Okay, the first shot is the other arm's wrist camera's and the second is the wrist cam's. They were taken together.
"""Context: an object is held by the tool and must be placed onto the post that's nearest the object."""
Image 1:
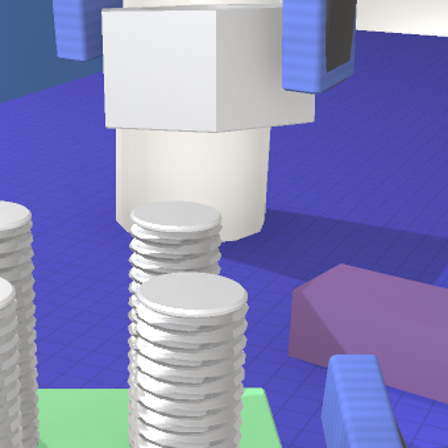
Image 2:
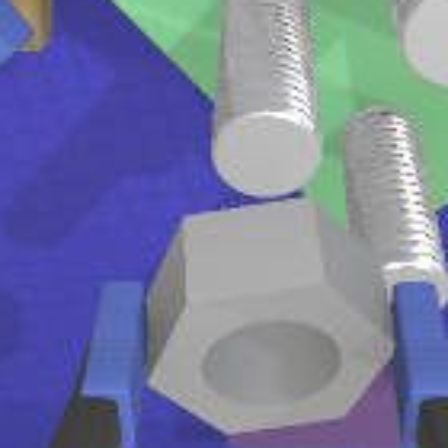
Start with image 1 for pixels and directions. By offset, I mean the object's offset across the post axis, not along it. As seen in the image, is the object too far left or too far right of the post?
Too far right

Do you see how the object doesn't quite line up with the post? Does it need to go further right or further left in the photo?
It needs to go further left.

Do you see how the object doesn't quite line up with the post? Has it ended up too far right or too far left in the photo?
It's ended up too far right.

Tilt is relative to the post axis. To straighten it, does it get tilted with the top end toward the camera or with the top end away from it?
Top toward

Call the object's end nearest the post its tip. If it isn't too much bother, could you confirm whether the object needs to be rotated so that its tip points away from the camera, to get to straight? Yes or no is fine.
Yes

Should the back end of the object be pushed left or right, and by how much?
Right, 2°

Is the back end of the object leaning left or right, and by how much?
Left, 2°

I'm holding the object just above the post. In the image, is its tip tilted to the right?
Yes
